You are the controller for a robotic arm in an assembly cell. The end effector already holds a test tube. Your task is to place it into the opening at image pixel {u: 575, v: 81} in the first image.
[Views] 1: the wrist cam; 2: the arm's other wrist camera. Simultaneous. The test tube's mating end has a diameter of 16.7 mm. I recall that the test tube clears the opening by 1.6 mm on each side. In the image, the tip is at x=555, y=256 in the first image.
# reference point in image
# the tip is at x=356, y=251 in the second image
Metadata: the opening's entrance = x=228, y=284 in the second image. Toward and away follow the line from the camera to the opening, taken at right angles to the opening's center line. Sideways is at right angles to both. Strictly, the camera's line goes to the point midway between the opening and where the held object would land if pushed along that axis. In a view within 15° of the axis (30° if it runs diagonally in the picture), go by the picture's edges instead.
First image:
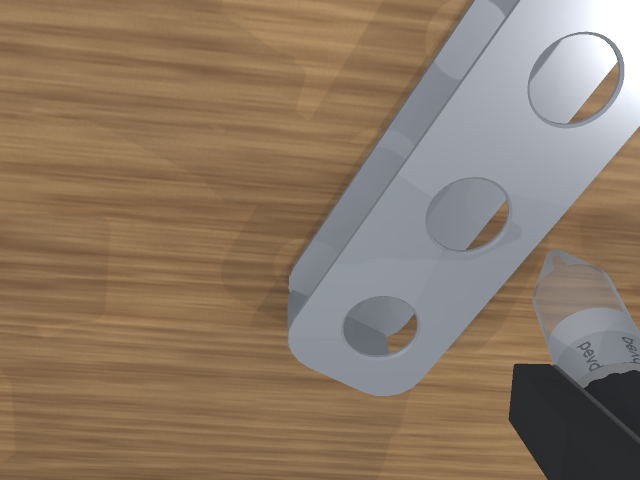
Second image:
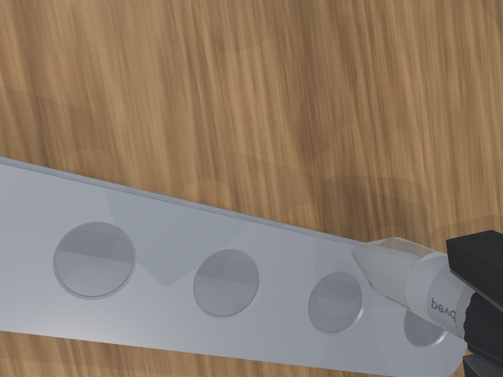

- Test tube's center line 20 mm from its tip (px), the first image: x=579, y=310
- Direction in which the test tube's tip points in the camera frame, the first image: [0.06, -0.54, 0.84]
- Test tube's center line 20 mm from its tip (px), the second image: x=404, y=272
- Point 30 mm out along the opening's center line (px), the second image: x=268, y=319
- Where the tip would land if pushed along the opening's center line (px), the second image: x=339, y=244
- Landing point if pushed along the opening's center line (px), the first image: x=540, y=236
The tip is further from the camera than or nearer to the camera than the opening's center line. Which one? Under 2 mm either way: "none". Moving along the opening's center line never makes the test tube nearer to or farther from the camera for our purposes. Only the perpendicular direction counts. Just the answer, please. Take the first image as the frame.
Further
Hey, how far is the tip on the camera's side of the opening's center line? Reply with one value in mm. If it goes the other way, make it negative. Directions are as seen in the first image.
-24.8
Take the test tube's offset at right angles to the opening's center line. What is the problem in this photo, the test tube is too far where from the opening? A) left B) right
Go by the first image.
A
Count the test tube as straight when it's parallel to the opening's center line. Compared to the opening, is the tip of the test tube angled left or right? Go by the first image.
Right.
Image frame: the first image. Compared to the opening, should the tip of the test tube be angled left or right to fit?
Left.
